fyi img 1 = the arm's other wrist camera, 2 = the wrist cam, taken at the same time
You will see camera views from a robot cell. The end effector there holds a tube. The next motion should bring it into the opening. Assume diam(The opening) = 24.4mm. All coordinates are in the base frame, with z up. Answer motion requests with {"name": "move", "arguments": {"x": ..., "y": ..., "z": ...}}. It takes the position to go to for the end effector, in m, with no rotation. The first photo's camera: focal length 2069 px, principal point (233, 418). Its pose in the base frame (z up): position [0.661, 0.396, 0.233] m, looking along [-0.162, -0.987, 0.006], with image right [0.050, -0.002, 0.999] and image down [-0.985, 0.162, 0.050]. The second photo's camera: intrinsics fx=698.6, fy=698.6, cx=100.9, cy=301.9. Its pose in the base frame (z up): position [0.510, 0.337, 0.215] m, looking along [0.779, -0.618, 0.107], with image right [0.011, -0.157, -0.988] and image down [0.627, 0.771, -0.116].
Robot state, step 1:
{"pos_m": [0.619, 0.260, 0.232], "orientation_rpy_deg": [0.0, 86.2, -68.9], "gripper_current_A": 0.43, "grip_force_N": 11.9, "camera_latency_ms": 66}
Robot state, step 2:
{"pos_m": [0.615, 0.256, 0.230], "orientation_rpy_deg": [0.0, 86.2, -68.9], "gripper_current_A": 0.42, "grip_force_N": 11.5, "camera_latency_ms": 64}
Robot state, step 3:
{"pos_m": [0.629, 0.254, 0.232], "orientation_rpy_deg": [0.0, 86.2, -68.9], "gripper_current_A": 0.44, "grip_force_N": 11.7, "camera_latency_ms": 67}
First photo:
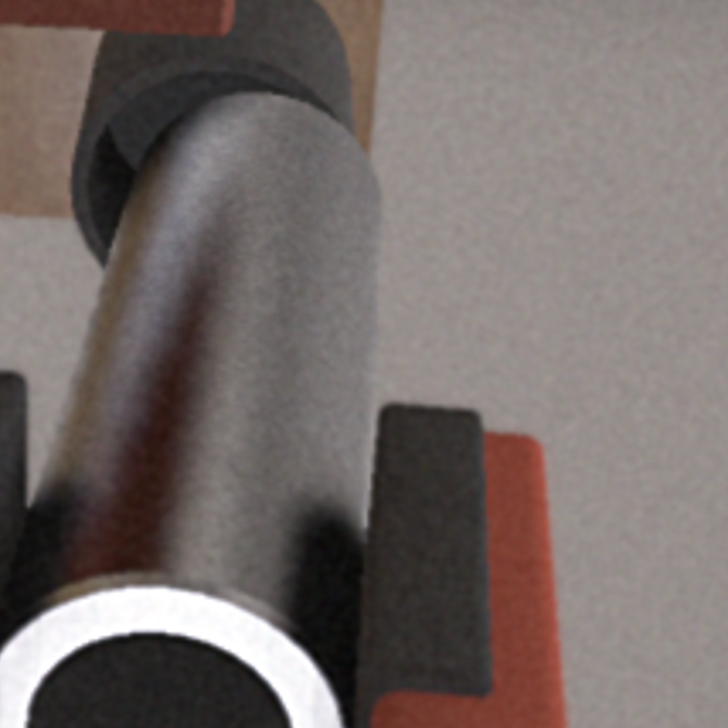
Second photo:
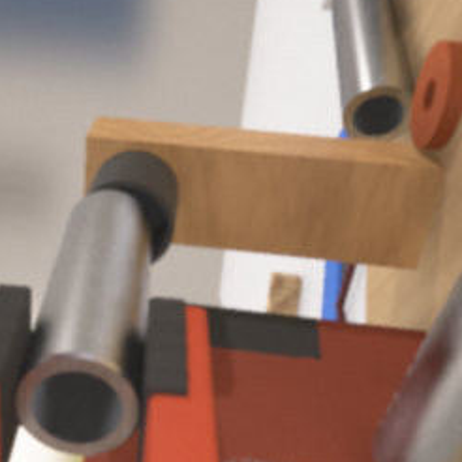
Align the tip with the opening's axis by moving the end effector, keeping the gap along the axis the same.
{"name": "move", "arguments": {"x": 0.629, "y": 0.254, "z": 0.228}}
